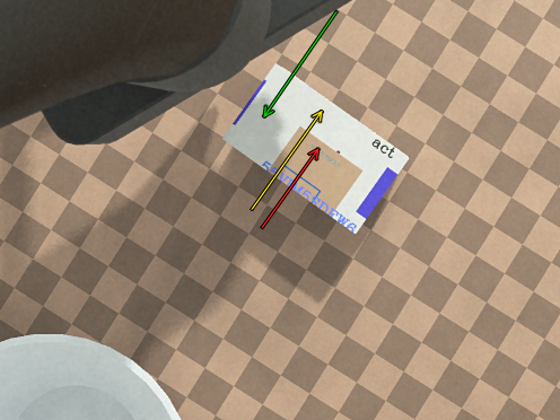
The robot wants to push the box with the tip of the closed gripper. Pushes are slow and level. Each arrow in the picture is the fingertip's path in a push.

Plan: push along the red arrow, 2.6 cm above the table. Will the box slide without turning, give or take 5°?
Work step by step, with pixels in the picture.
The push goes from (262, 227) to (318, 149).
In the picture, it goes mostly up.
The center of mass is at (319, 147).
The push's line passes through the center of mass.
Pushing up, through the center of mass, slides it with almost no turn.
Answer: Yes
